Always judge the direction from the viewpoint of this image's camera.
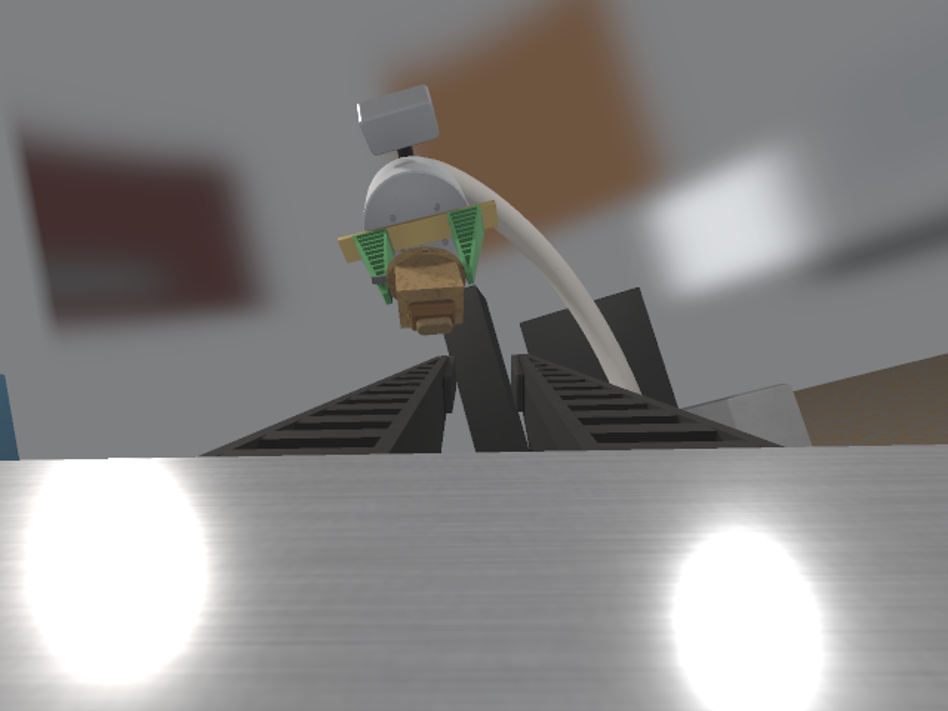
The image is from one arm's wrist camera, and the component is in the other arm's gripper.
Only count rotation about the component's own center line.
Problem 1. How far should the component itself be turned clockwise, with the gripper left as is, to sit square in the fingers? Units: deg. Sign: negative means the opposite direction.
-11.6
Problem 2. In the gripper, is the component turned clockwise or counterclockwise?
Clockwise
